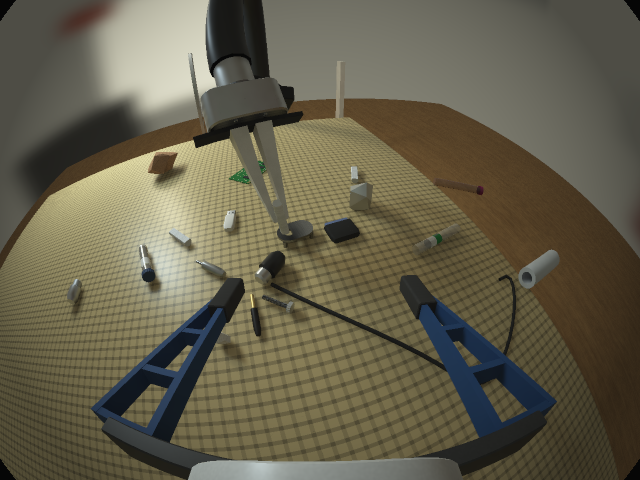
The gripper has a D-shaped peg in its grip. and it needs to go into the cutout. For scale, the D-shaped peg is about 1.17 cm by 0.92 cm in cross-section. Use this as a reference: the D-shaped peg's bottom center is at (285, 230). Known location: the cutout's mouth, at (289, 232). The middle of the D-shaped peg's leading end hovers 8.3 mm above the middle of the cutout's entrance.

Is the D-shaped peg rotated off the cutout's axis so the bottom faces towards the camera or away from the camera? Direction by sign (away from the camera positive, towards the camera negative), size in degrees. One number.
+6
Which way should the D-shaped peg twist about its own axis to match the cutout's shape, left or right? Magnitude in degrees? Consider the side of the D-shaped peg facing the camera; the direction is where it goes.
Hard to tell from this view: somewhere between 29° left and 7° right. I'd look again from closer, or from another side.
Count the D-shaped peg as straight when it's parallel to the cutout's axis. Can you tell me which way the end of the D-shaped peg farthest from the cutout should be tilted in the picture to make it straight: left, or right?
Right
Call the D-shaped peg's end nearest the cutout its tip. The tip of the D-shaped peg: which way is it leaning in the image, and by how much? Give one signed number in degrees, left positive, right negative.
-6°
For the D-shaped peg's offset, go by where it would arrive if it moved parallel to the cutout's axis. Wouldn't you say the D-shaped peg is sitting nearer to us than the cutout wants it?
Yes
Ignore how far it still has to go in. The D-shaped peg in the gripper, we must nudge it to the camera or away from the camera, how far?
Away from the camera, 6.0 mm.
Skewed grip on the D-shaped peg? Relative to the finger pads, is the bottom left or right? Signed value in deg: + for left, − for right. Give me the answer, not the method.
-7
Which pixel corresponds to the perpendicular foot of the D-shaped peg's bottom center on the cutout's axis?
(288, 227)
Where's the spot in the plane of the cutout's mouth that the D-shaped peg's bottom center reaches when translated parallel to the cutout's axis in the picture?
(286, 235)
